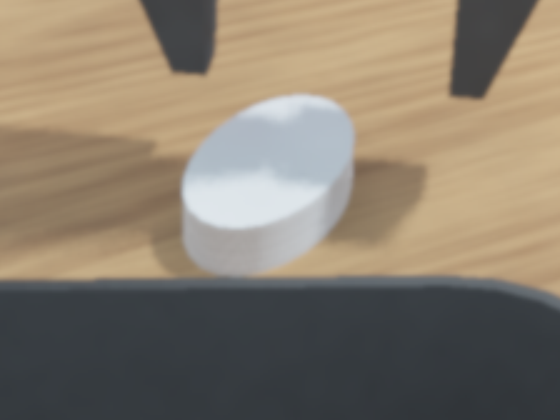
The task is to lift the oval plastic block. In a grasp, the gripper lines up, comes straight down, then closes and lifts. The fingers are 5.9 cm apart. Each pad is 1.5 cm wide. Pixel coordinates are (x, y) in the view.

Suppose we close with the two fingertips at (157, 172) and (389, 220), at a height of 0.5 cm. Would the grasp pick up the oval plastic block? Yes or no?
Yes
